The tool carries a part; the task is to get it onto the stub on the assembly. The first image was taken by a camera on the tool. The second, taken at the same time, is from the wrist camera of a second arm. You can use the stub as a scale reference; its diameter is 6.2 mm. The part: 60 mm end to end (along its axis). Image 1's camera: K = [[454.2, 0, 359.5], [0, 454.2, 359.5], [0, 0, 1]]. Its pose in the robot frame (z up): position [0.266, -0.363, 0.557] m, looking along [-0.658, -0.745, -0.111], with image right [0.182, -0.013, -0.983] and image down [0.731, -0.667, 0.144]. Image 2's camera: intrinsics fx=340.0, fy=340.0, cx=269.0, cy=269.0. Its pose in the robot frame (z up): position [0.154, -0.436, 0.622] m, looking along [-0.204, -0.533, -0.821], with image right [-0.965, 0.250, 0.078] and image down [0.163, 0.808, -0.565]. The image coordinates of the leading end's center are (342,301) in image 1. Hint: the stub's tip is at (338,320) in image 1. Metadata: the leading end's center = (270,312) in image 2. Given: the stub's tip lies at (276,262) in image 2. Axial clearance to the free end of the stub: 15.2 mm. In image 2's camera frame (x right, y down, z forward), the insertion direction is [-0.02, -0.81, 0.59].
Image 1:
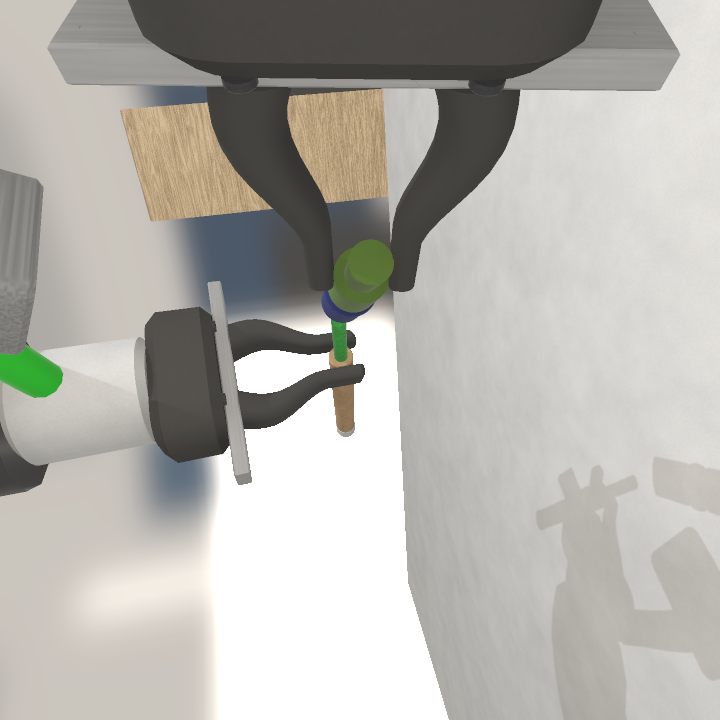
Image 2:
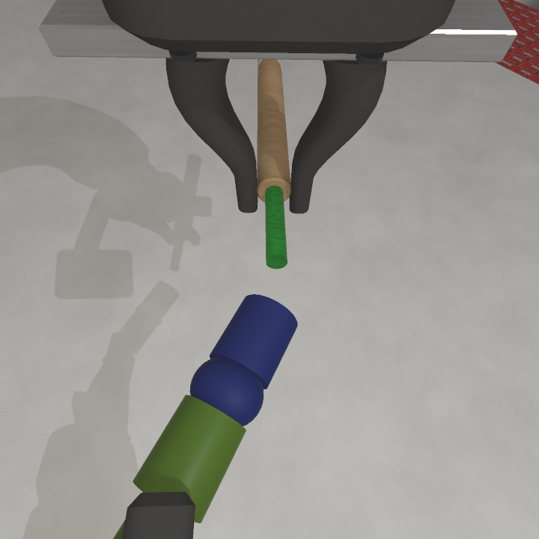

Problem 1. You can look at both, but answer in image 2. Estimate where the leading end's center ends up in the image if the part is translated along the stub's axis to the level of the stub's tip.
(269,266)

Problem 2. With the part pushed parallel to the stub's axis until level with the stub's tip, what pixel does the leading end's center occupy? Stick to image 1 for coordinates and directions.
(343,324)

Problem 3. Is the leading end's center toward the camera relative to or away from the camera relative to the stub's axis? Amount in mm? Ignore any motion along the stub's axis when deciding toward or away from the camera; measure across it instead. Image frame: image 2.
Away, 2 mm

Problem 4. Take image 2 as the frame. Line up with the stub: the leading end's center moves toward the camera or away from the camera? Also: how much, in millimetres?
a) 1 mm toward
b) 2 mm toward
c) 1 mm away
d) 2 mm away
b

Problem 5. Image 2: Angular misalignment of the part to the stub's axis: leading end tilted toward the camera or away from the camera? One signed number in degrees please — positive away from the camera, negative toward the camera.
-1.3

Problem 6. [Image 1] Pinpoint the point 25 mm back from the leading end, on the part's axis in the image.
(351,289)

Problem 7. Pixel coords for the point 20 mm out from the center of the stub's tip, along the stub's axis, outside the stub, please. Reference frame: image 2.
(279,325)

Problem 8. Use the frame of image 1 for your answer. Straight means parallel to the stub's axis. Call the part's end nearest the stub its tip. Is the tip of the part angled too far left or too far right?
Too far left

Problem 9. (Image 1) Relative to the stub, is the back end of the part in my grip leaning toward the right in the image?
Yes
